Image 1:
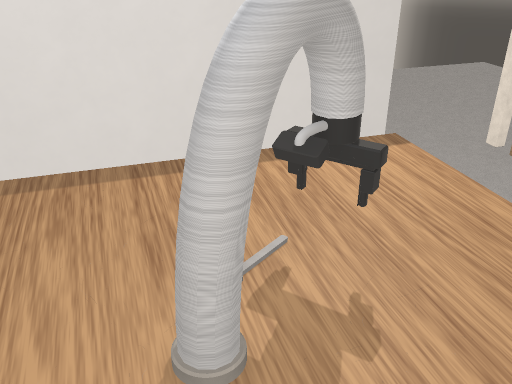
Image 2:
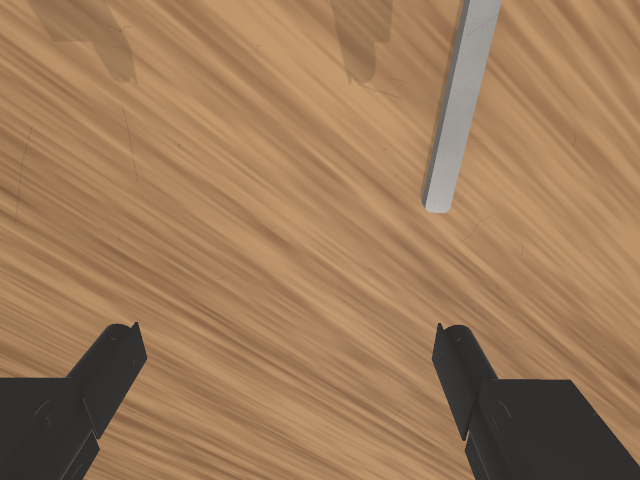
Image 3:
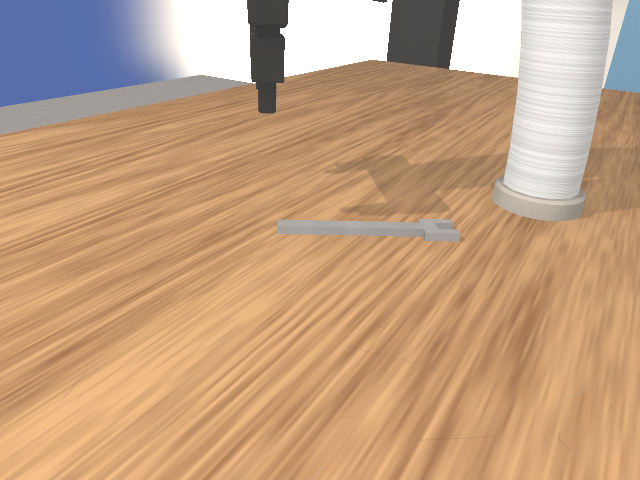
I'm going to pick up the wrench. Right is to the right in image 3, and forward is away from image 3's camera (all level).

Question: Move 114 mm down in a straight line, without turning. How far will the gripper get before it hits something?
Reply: About 100 mm
